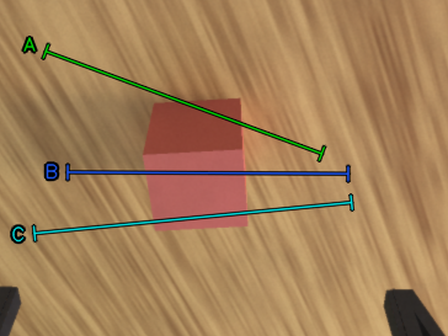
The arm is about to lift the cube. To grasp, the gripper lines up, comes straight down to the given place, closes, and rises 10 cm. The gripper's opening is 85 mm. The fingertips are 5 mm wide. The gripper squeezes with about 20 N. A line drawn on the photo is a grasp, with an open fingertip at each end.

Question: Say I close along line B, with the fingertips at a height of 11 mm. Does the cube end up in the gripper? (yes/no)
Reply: yes
